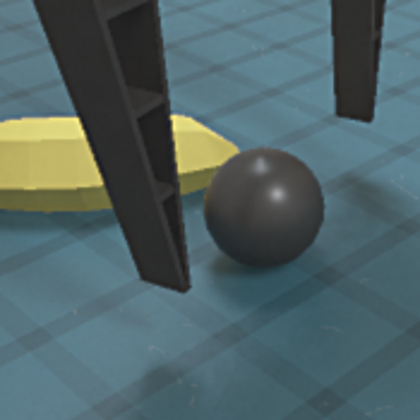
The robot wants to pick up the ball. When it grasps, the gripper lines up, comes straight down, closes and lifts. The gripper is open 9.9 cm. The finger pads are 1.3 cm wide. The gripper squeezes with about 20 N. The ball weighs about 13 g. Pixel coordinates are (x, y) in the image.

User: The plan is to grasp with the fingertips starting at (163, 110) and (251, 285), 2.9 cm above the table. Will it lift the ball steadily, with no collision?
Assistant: No
